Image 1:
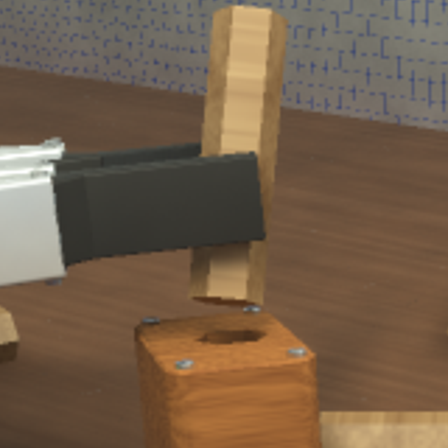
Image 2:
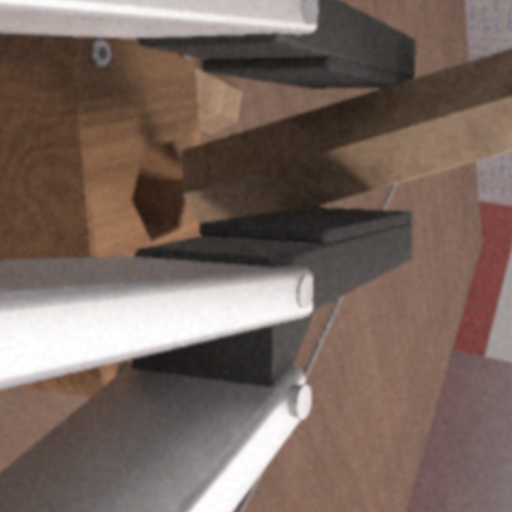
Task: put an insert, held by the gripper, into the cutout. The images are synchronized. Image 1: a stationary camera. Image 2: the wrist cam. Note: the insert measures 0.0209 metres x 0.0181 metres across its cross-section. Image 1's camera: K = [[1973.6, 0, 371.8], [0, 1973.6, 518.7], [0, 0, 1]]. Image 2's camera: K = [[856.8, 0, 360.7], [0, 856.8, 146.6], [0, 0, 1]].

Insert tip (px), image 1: [225, 301]
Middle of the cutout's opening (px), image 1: [231, 336]
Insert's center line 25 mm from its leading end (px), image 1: [233, 213]
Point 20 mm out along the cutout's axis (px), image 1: [226, 265]
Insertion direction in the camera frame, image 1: [0.06, 0.95, 0.30]
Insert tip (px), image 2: [202, 193]
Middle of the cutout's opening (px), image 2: [163, 189]
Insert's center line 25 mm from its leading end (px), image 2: [317, 158]
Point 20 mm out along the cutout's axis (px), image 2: [248, 192]
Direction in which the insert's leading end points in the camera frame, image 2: [-0.95, 0.28, 0.16]
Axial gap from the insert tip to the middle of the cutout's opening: 10.0 mm
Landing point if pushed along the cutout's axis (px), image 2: [160, 191]
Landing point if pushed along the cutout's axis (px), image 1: [228, 336]

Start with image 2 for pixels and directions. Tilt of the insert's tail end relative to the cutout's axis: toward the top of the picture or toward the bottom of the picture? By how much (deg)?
18° up

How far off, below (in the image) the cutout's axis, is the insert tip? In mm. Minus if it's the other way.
0.5

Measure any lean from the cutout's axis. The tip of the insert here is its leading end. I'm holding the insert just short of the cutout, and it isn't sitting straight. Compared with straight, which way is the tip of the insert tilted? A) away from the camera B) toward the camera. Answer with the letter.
B

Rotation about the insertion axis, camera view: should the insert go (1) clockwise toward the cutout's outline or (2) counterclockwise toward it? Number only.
2

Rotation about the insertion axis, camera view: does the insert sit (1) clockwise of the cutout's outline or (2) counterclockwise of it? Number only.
1
